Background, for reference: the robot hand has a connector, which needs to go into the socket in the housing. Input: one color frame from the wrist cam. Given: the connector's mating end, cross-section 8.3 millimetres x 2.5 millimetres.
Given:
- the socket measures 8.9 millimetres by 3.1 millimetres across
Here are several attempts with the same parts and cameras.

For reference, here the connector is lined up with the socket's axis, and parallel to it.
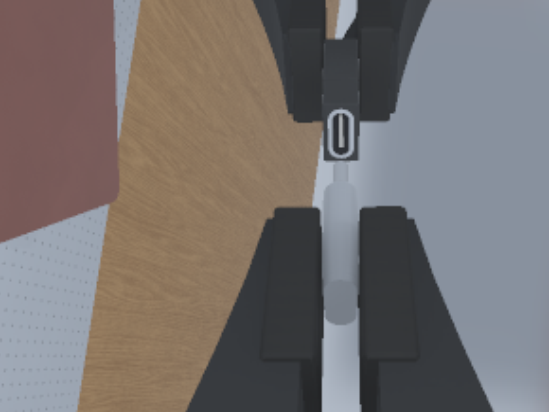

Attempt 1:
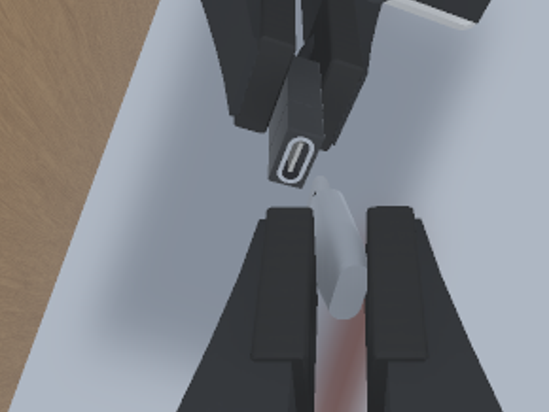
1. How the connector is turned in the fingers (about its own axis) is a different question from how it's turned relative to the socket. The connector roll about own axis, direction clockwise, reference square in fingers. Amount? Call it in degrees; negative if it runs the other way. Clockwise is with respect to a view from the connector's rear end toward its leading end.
16

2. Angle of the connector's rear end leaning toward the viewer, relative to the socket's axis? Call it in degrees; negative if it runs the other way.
13

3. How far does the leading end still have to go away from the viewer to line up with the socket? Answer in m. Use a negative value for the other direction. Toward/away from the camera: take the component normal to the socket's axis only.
-0.0016

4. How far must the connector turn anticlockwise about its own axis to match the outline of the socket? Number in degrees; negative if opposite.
-4
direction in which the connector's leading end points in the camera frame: [-0.20, -0.60, 0.77]

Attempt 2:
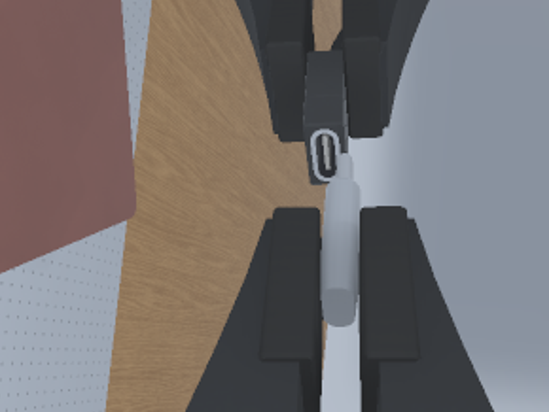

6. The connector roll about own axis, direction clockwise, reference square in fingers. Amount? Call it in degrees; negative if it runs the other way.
-2

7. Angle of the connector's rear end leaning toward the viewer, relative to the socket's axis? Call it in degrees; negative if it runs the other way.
-6

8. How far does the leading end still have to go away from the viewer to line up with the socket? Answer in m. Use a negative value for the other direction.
-0.0018

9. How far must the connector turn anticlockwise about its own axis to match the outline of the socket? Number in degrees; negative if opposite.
1
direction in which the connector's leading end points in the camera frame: [0.04, -0.81, 0.59]

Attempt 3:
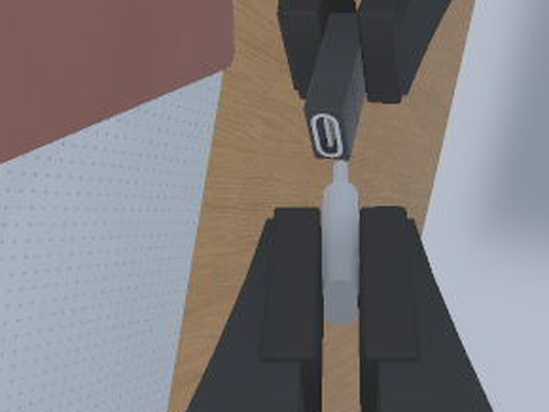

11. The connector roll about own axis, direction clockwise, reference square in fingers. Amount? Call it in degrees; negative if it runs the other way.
0

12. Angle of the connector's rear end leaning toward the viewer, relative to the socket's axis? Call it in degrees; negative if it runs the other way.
15

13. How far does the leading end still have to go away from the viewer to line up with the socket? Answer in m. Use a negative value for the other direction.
-0.0022

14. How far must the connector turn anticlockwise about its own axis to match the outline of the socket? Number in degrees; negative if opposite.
5
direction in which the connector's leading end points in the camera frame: [0.00, -0.74, 0.67]

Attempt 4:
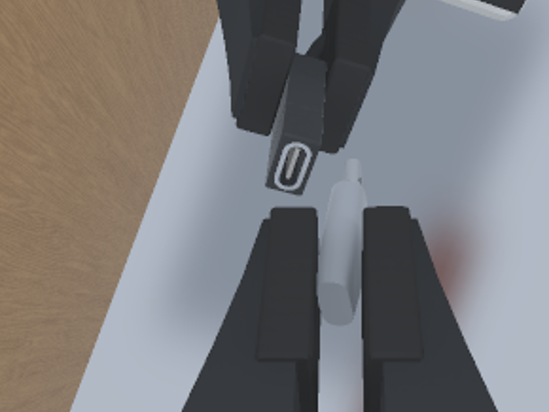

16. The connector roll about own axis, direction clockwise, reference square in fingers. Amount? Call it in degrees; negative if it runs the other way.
-9

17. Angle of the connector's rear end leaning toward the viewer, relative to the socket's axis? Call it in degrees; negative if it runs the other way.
1

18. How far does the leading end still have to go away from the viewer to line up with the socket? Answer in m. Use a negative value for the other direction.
-0.0010

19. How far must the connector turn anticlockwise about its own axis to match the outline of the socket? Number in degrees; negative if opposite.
-28
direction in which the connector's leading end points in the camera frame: [0.12, -0.76, 0.64]

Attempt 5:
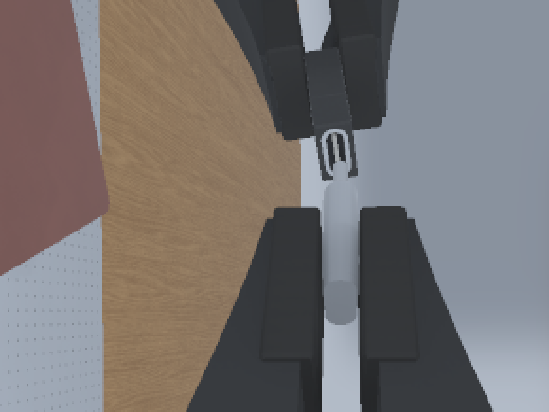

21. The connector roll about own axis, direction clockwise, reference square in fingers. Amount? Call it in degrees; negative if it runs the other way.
0

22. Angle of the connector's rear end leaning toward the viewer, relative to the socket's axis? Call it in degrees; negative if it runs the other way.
3

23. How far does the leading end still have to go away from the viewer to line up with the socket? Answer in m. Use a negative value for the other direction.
0.0001

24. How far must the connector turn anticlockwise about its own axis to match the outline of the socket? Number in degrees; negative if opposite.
6
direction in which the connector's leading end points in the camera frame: [0.00, -0.74, 0.67]

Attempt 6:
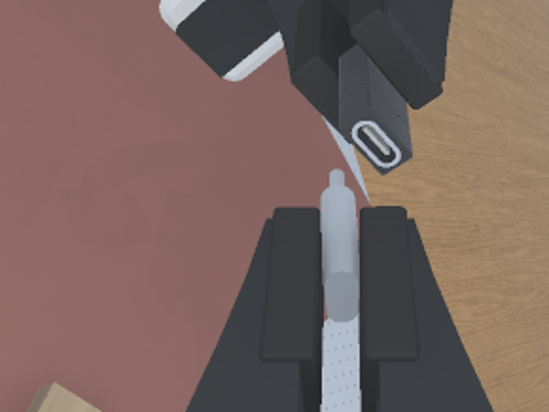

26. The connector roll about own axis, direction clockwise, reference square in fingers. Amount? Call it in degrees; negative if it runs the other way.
-1

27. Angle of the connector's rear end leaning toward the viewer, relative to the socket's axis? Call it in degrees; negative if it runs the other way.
6

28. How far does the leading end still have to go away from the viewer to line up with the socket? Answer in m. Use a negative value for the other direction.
-0.0068

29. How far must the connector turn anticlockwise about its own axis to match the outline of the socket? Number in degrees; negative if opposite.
38
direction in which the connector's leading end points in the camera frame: [-0.03, -0.67, 0.75]
